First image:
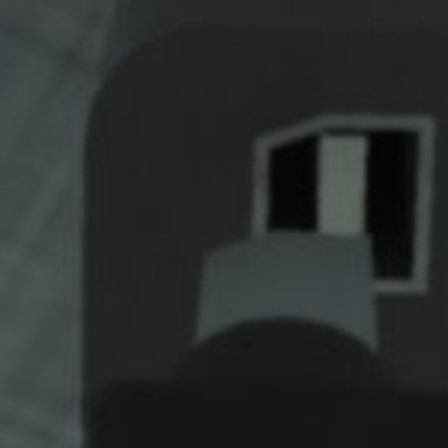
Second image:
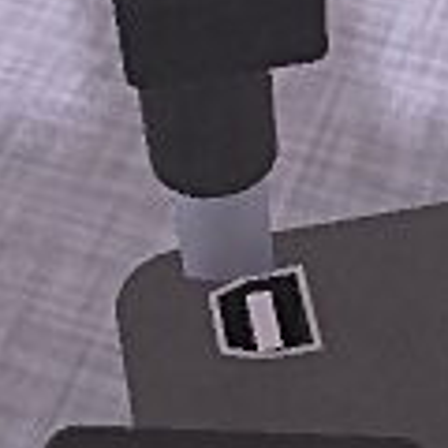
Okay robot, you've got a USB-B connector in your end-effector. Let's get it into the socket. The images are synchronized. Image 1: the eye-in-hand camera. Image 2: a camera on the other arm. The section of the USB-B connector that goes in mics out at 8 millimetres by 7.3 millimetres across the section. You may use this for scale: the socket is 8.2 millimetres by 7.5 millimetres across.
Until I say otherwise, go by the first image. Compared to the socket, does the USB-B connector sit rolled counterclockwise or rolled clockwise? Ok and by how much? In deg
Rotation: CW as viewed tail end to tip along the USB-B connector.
1° clockwise
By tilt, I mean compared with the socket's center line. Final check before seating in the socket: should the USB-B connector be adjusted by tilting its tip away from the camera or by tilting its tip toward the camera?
It should be adjusted by tilting its tip 2° toward the camera.
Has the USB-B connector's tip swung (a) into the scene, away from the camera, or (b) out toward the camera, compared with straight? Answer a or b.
a
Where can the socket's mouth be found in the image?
(342, 203)
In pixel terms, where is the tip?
(284, 312)
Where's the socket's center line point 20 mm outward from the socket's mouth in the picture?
(350, 428)
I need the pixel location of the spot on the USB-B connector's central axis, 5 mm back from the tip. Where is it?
(283, 367)
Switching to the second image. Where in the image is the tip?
(224, 246)
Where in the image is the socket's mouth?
(263, 315)
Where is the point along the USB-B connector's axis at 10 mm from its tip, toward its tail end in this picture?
(213, 163)
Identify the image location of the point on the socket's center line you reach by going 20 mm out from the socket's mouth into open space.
(249, 163)
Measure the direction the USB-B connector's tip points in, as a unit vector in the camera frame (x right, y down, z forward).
[0.09, 0.64, 0.76]
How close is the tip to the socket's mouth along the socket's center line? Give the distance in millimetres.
10.5 mm
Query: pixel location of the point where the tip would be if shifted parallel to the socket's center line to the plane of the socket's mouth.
(233, 322)
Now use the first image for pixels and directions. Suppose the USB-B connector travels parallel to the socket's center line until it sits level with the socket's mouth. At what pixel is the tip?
(286, 205)
